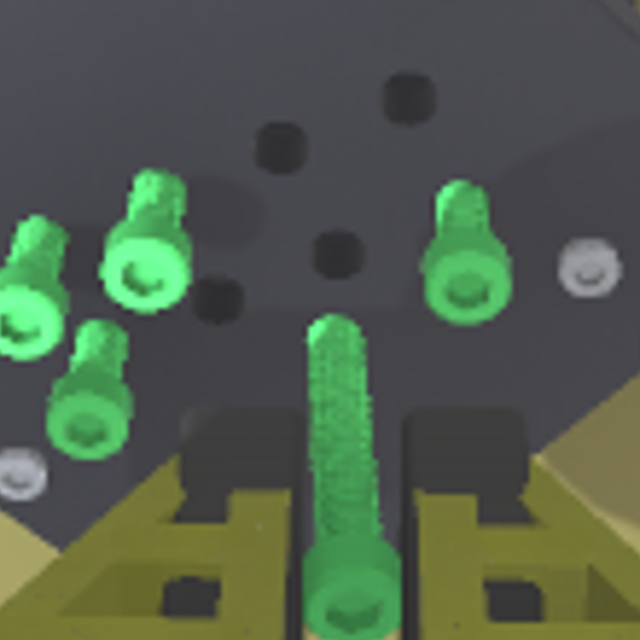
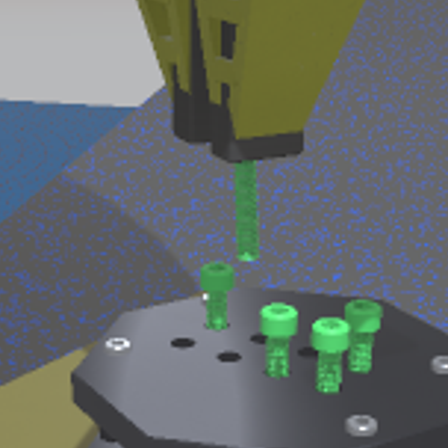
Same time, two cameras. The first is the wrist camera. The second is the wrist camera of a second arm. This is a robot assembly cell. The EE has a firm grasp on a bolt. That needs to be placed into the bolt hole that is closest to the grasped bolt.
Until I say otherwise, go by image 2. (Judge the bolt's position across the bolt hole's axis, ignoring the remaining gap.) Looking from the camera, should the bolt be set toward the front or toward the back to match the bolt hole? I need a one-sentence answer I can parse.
It should be set toward the back.
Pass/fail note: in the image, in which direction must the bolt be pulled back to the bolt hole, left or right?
Right
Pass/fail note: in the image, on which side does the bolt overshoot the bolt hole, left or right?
Left
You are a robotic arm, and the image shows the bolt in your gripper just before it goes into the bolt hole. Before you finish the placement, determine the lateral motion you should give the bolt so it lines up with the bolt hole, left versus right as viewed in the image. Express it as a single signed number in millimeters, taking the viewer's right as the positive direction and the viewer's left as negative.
+2.8 mm
